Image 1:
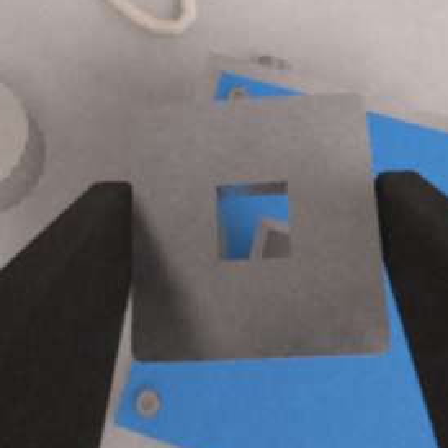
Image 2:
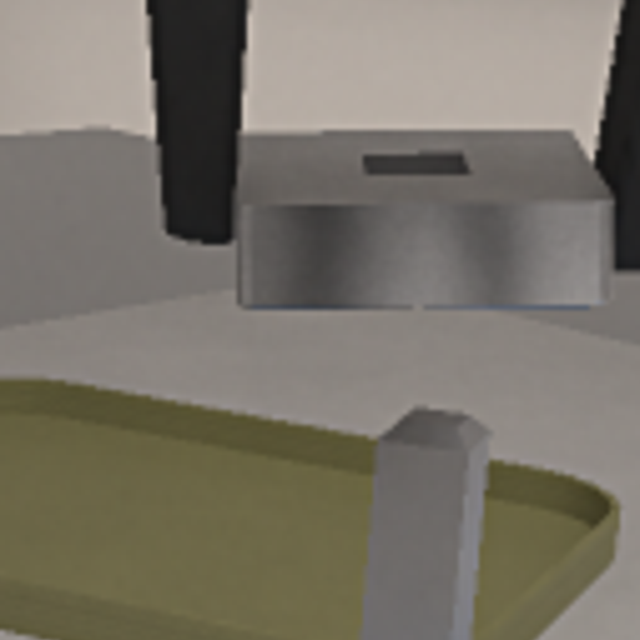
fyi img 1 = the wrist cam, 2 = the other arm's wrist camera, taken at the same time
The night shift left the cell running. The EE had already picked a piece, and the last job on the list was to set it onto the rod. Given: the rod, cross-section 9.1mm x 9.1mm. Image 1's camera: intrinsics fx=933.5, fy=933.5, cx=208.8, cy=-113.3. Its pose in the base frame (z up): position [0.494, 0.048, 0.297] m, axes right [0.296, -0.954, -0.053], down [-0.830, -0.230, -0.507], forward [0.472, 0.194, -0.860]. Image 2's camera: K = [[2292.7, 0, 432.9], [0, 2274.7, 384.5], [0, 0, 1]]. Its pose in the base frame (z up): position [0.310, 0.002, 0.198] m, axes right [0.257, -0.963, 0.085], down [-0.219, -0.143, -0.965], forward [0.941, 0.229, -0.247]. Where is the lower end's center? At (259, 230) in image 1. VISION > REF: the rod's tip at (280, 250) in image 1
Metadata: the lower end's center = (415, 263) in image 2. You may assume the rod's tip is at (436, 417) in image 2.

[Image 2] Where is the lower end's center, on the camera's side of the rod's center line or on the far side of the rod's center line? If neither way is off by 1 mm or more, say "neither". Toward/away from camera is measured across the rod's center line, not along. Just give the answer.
neither

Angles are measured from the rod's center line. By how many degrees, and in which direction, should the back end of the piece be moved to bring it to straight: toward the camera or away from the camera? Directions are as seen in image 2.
3°, away from the camera

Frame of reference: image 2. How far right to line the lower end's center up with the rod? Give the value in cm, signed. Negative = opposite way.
0.33

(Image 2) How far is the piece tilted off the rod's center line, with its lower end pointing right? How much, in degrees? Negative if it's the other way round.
5

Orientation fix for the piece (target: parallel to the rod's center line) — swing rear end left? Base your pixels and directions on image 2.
No

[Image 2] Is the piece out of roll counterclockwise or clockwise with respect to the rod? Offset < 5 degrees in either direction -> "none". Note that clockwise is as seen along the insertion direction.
Counterclockwise
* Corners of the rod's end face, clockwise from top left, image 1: (268, 228), (301, 237), (293, 272), (259, 262)
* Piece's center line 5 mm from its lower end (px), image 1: (256, 225)
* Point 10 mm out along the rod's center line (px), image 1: (281, 238)
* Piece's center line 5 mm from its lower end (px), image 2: (415, 212)
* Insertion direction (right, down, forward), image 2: [-0.08, 0.97, 0.25]
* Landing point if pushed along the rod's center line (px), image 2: (402, 414)
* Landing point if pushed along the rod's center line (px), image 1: (259, 248)

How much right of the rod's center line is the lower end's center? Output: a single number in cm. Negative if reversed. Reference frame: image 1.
-0.33

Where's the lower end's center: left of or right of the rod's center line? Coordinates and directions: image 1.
Left
